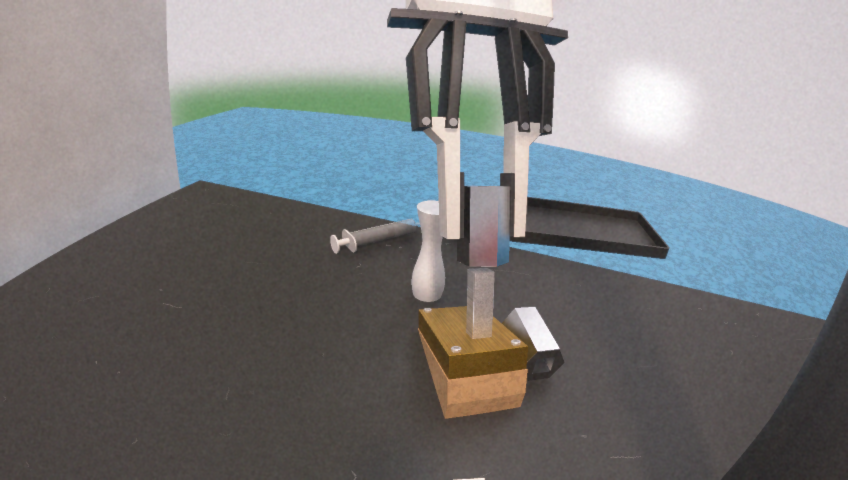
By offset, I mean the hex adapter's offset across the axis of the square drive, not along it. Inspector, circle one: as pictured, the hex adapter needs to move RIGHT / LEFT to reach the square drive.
Left
